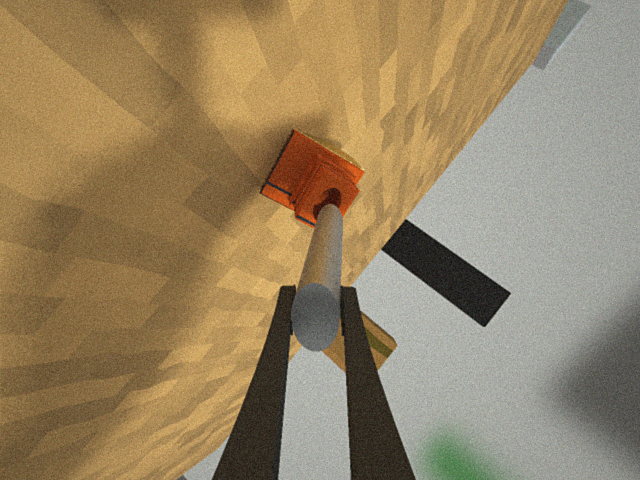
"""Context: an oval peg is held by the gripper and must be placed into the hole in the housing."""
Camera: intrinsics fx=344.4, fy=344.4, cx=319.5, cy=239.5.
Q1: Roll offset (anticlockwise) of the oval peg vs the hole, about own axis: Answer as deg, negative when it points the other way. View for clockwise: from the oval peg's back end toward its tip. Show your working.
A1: Across its tip, its midline runs from x=316, y=224 to x=342, y=225
Matched to the hole, that would run from x=318, y=218 to x=340, y=231
So it's rolled about 30° anticlockwise
So: 30
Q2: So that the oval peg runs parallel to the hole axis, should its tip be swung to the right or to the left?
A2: Left
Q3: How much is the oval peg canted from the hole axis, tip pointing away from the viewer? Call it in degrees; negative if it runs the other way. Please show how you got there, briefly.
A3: Tip at x=329, y=225
50 mm back along its center line: x=323, y=268
If it were straight, that would be at x=348, y=280
The difference has a component of 17.7 px toward the viewer
At about 2.46 px/mm, that's 17.7 / 2.46 = 7.2 mm
Its back end leans asin(7.2 / 50) = 8° that way, so its tip points away from the viewer
So: 8
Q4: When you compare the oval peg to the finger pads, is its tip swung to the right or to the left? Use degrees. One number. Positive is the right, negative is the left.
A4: 4
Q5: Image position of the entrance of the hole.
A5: x=327, y=205
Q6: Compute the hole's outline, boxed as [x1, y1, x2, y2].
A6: [312, 188, 341, 221]
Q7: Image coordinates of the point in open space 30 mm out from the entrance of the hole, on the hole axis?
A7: x=334, y=226
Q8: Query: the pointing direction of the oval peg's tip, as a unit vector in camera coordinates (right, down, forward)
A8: [0.07, -0.34, 0.94]
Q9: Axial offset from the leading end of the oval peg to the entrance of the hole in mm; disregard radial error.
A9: 27.8 mm
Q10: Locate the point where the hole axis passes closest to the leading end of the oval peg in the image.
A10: x=334, y=224
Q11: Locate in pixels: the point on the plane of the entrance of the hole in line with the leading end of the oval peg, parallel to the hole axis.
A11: x=323, y=205
